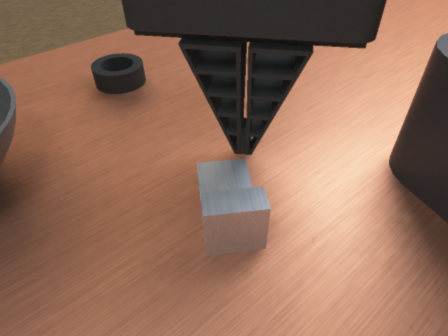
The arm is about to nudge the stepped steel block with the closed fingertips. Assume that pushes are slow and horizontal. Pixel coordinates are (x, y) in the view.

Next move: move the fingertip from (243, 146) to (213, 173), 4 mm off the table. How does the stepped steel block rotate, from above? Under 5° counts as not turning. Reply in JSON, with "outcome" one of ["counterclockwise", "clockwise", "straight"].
{"outcome": "counterclockwise"}
